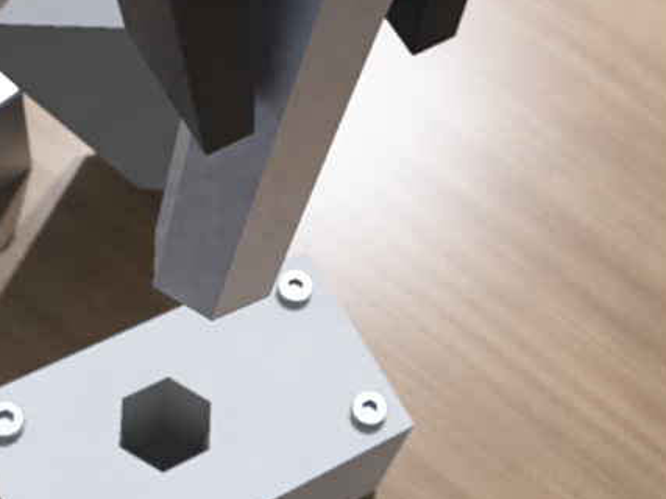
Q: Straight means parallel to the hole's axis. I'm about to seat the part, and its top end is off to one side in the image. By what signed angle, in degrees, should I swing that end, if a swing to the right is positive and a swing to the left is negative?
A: -5°
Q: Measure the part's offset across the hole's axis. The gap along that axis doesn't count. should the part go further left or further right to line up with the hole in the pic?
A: further left
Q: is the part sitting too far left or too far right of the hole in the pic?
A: too far right
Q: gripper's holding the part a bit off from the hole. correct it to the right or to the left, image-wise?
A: to the left
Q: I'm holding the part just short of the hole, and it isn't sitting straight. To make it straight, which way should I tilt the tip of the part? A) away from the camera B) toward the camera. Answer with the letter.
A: A
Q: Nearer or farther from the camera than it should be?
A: farther
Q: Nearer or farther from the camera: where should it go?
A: nearer
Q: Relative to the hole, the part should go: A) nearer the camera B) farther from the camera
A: A
